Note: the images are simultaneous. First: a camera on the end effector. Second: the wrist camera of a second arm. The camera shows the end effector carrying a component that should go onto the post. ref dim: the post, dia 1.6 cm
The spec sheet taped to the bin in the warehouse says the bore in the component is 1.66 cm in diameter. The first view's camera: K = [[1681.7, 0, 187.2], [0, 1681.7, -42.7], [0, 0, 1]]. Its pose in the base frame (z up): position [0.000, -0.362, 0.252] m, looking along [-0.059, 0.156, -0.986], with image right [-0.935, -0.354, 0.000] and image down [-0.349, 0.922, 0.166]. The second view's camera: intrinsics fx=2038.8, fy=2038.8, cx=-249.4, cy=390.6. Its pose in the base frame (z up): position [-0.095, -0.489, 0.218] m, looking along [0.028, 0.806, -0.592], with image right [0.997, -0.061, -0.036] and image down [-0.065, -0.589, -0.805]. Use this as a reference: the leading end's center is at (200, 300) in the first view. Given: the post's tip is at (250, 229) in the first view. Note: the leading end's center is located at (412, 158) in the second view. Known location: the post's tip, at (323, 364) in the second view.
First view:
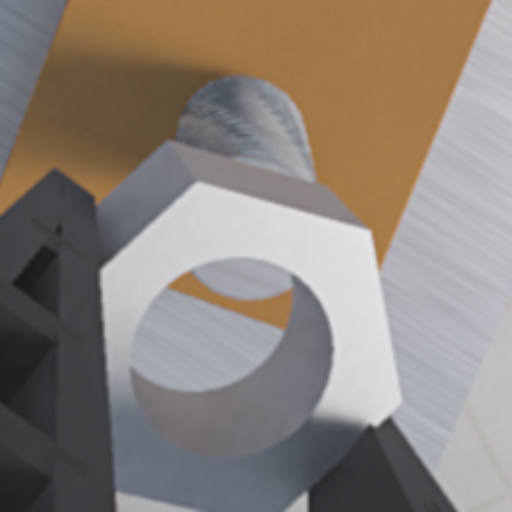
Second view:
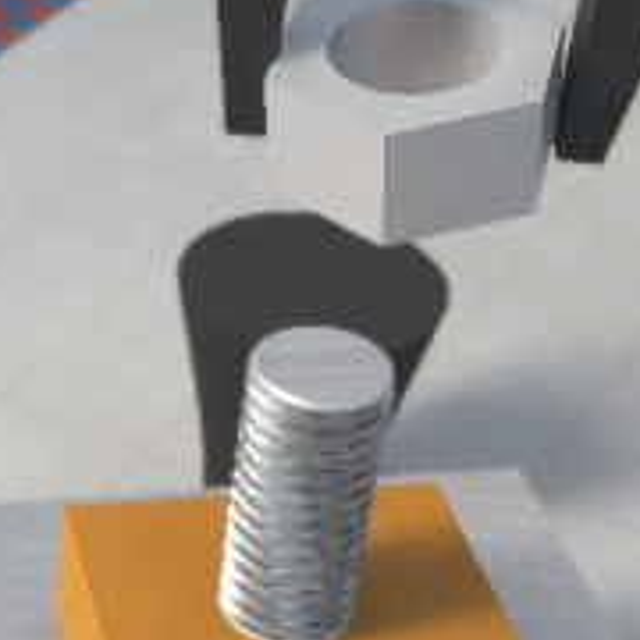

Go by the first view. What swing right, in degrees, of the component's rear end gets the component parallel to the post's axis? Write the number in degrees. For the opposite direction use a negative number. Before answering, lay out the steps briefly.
Leading end at (200, 300)
10 mm back along its center line: (223, 341)
If it were straight, that would be at (201, 345)
The difference has a component of 22.7 px right
At about 12.32 px/mm, that's 22.7 / 12.32 = 1.8 mm
Its rear end leans asin(1.8 / 10) = 10° that way, so its leading end points left
Answer: -10
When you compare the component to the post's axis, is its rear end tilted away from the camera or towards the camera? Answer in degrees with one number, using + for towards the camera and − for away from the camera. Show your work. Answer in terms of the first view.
Leading end at (200, 300)
10 mm back along its center line: (223, 341)
If it were straight, that would be at (201, 345)
The difference has a component of 1.5 px towards the camera
At about 11.68 px/mm, that's 1.5 / 11.68 = 0.1 mm
Its rear end leans asin(0.1 / 10) = 1° that way, so its leading end points away from the camera
Answer: 1
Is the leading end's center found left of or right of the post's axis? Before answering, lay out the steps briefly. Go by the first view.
Leading end at (200, 300), post at (250, 229)
Gap along the axis ≈ 25.5 mm
Pushed straight on, it lands at (198, 208)
Its miss has a component of 50.3 px left
Scale that way ≈ 9.8 px/mm
Offset = 50.3 / 9.8 = 5.1 mm
Answer: Left
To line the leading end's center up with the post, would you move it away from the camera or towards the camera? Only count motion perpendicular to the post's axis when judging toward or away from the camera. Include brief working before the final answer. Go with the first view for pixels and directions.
The first view: leading end at (200, 300), post at (250, 229)
The second view: leading end at (412, 158), post at (323, 364)
Let g be the gap along the axis, d the offset away from the first view's camera, and s the offset to the right in the first view
s ≈ -5.1 mm
In the first view it looks 5.5 mm out along the axis: 0.32 g + 0.95 d + 0.04 s = 5.5
In the second view it looks 22.0 mm out along the axis: 0.82 g + 0.4 d - 0.41 s = 22.0
Solving: g = 25.5 mm, d = -2.6 mm
Answer: Away
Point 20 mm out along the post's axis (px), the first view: (258, 301)
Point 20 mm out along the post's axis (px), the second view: (348, 206)
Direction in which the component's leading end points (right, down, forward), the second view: [0.19, 0.73, 0.66]
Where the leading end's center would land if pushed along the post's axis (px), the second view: (375, 362)
